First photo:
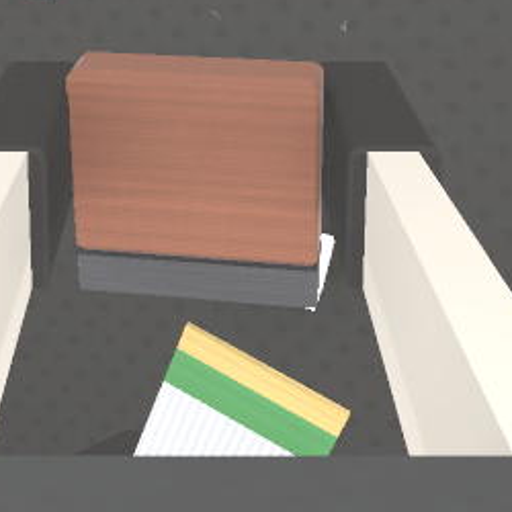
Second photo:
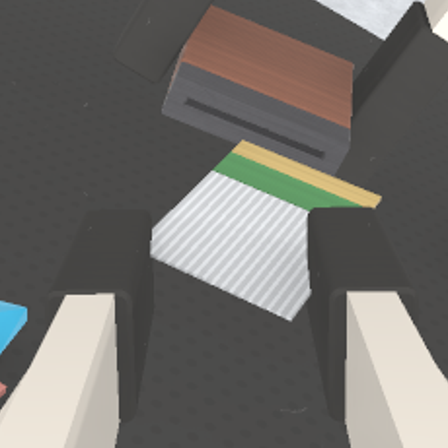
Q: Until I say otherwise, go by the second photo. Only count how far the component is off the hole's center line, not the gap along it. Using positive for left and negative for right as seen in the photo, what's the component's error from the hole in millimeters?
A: -9 mm
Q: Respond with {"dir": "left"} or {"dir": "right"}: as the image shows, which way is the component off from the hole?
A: {"dir": "right"}
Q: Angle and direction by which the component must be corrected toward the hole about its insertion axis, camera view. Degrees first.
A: 12° clockwise
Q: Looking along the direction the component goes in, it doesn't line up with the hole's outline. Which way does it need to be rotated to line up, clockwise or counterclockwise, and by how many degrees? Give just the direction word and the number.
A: clockwise 12
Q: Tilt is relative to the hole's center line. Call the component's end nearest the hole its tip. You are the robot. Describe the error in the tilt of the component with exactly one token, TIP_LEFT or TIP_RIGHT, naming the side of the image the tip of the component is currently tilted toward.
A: TIP_RIGHT
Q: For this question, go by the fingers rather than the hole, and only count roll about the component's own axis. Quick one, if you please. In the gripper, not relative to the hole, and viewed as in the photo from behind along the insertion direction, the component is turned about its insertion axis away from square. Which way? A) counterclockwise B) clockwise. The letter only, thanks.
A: B
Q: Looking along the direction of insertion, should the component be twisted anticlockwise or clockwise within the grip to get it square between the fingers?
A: anticlockwise
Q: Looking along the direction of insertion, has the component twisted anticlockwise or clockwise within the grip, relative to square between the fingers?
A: clockwise
